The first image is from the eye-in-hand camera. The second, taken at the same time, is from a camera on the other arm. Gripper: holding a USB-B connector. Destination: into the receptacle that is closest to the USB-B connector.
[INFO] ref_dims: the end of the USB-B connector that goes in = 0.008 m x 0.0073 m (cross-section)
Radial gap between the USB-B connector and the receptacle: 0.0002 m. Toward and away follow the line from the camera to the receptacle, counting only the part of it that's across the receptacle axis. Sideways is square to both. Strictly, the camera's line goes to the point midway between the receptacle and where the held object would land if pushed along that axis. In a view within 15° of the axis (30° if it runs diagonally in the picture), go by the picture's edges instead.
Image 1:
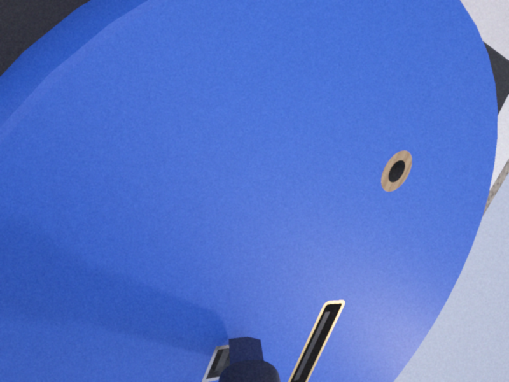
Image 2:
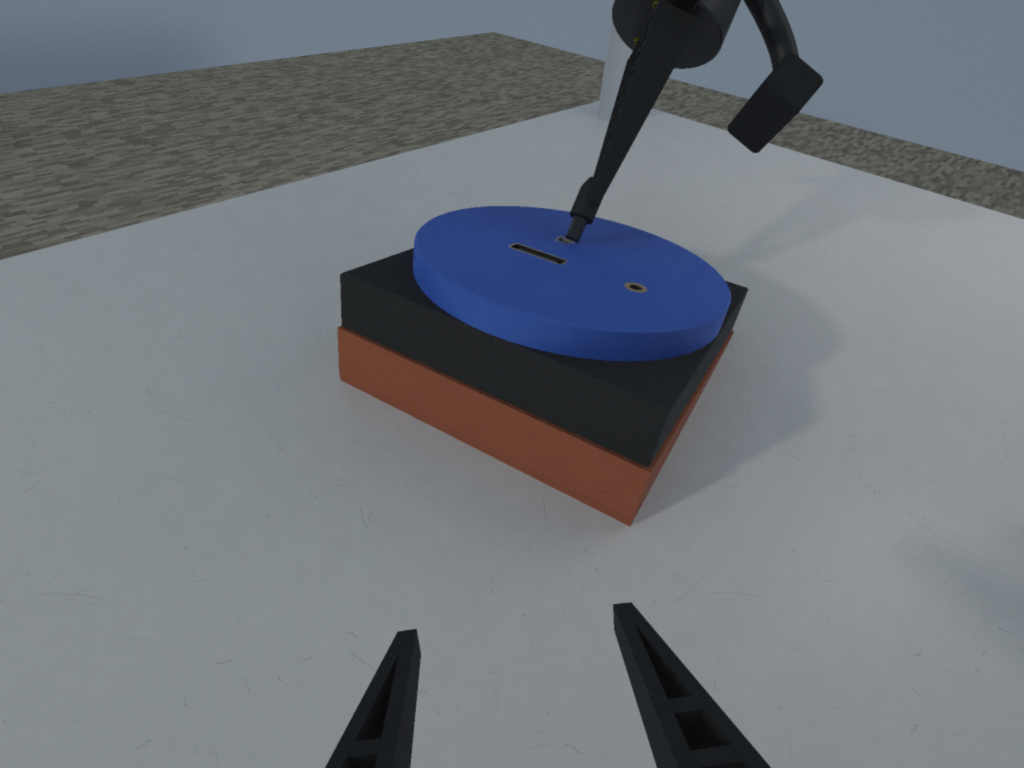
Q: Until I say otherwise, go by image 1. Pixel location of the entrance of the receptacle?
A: (224, 362)
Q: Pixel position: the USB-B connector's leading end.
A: (245, 351)
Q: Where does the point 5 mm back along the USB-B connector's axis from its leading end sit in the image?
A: (247, 364)
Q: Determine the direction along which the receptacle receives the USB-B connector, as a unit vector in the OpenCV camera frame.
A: [-0.58, -0.42, 0.70]
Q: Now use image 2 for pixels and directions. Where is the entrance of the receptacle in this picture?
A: (565, 240)
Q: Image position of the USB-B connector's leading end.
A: (572, 239)
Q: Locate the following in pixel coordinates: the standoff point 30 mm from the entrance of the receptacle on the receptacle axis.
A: (576, 185)
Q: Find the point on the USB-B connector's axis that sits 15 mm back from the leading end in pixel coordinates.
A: (582, 213)
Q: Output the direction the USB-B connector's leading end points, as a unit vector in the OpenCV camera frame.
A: [-0.39, 0.92, 0.04]
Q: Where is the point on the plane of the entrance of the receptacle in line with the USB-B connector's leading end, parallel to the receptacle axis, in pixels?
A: (571, 244)
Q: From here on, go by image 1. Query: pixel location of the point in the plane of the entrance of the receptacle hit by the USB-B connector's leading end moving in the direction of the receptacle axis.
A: (239, 343)
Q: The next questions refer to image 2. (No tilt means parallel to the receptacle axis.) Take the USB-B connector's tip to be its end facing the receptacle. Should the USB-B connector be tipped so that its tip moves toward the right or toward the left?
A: Its tip should move toward the right.
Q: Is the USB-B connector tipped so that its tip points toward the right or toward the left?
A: Its tip points toward the left.
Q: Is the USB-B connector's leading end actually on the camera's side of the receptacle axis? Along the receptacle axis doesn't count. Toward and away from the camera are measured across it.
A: Yes
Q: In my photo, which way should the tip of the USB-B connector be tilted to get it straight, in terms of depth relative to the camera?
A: Away from the camera
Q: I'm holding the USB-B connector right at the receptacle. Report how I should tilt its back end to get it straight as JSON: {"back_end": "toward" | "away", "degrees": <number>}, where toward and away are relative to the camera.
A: {"back_end": "toward", "degrees": 31.4}
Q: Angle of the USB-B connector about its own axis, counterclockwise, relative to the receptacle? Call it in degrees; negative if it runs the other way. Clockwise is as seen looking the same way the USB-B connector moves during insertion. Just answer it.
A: 26.1
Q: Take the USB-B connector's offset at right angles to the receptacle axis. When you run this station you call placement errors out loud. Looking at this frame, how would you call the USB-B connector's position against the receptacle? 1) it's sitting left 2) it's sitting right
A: 2
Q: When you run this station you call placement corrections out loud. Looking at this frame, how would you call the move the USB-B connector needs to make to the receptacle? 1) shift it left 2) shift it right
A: 1
